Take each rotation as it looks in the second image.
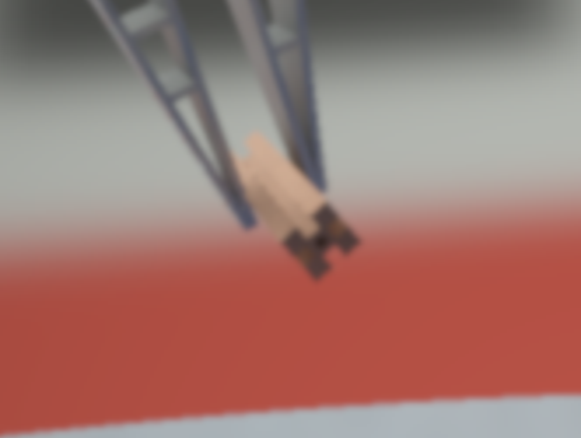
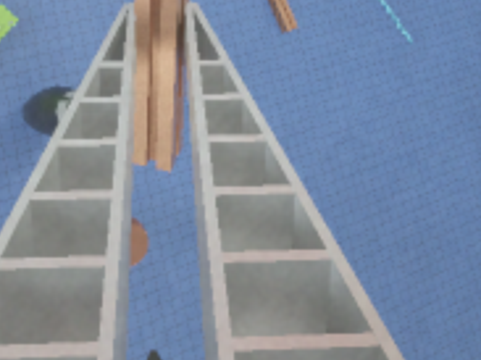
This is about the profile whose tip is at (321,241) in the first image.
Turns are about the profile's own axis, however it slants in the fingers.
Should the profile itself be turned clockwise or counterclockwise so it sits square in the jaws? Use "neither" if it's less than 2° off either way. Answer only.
Counterclockwise

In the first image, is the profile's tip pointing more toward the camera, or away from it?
Toward

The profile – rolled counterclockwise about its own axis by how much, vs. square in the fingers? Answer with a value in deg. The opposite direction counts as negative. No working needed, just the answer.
-18
